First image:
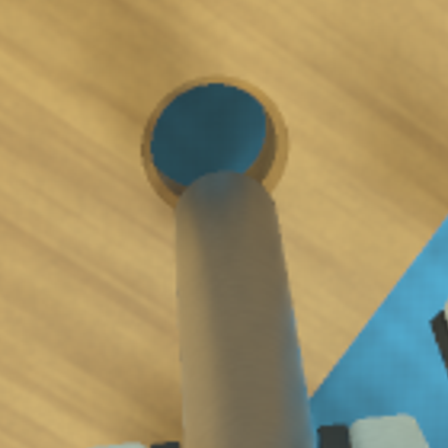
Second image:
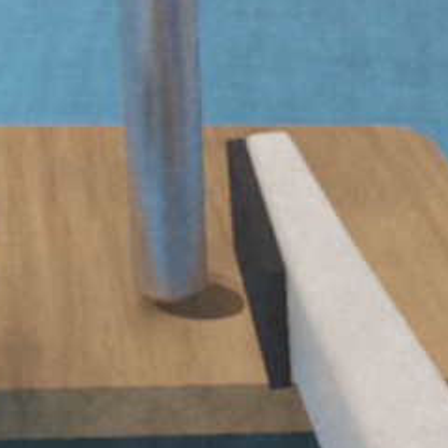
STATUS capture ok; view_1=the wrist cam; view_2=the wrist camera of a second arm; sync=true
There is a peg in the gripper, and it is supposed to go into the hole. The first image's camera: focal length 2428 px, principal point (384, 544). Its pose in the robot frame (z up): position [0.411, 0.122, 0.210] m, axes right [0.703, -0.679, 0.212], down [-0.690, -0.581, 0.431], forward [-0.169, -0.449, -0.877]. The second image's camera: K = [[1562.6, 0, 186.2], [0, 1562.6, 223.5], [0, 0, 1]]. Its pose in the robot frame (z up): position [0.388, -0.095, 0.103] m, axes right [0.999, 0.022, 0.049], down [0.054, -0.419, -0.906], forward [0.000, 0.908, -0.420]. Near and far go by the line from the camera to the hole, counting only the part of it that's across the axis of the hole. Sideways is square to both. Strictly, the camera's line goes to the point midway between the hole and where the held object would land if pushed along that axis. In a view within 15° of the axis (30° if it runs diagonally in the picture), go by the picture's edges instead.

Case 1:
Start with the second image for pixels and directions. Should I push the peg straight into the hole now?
No. Tilt the peg's tail end 5.2° right and 4.6° to the near side, pivoting on its tip. Move the peg 3 mm right and 4 mm to the far side. Then slide it straight in.
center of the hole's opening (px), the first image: (215, 148)
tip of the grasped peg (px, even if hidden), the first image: (225, 218)
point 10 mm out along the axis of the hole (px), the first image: (235, 186)
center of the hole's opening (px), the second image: (199, 294)
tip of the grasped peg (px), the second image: (170, 289)
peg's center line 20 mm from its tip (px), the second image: (162, 114)
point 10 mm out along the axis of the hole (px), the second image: (204, 214)
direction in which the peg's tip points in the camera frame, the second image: [0.04, 0.94, 0.34]
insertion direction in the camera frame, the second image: [-0.05, 0.91, 0.42]
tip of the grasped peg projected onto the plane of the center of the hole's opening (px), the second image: (169, 309)
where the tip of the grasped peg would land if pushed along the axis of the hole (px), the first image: (220, 208)
